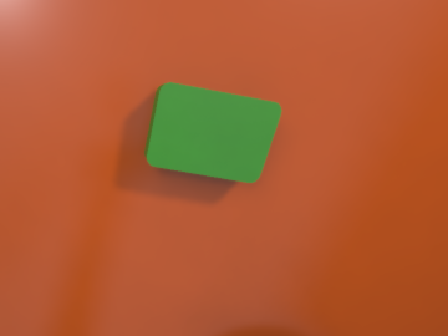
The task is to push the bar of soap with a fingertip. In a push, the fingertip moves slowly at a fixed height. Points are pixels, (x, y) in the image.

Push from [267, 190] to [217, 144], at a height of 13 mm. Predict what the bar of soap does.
It slides along with almost no turn.
